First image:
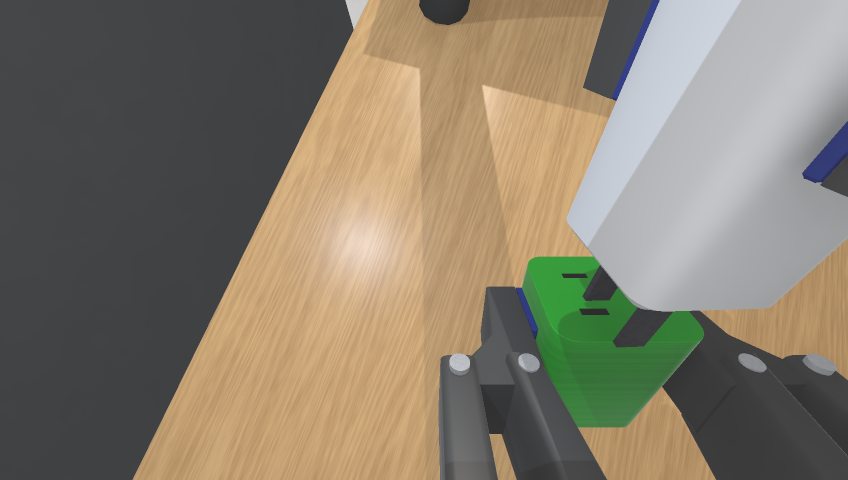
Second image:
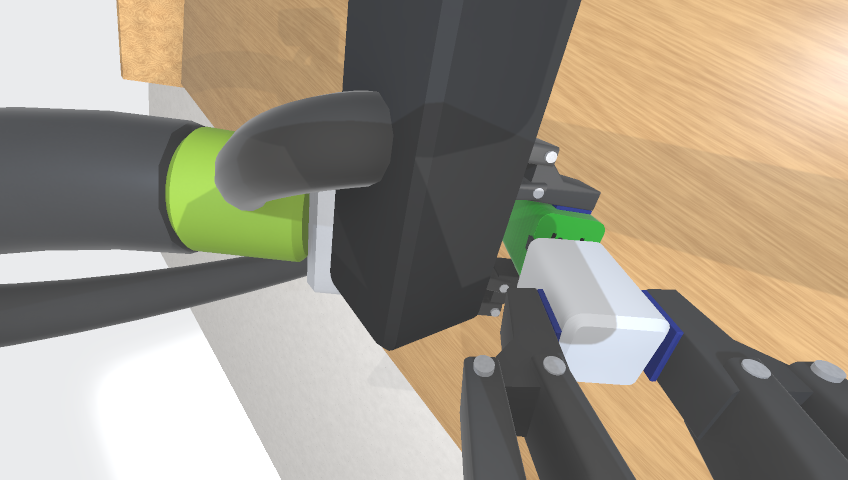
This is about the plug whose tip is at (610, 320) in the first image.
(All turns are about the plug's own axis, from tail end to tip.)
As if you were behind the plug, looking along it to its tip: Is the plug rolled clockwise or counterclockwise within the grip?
clockwise

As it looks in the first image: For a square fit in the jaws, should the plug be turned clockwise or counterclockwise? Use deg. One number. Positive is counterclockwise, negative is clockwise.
5
